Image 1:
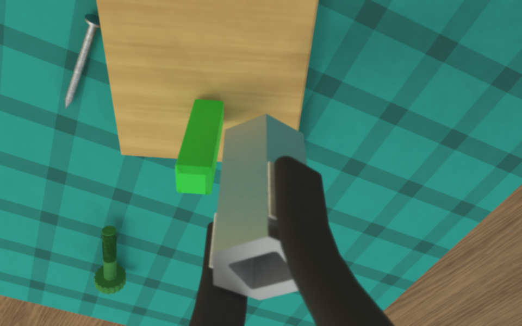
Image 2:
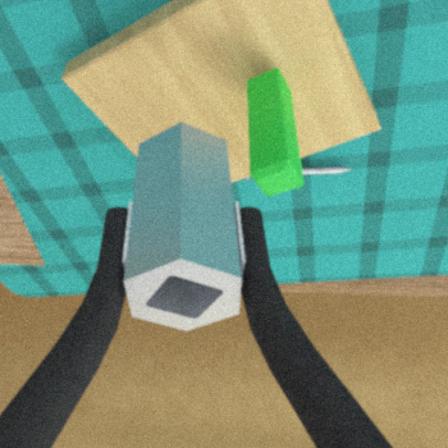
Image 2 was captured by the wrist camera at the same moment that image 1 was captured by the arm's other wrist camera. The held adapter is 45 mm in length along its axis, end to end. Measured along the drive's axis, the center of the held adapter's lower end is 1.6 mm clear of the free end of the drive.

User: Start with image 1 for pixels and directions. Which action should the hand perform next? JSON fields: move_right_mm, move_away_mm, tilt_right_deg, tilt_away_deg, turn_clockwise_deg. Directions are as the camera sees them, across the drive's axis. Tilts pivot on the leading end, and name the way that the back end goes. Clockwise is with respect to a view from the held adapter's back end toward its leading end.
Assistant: {"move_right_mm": -21.5, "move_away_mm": 20.4, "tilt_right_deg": -2, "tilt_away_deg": -6, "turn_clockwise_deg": 30}
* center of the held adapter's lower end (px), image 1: (262,148)
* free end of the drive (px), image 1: (192,183)
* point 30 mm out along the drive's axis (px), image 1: (177,250)
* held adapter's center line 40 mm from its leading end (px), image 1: (263,253)
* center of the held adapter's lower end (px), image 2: (183,160)
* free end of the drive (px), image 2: (277,183)
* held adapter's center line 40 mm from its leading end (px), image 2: (183,277)
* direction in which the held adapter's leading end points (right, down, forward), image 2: [0.00, -0.69, 0.73]
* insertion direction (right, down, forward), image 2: [0.07, -0.74, 0.67]
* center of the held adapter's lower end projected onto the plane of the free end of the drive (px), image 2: (184,156)
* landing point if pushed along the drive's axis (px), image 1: (262,145)
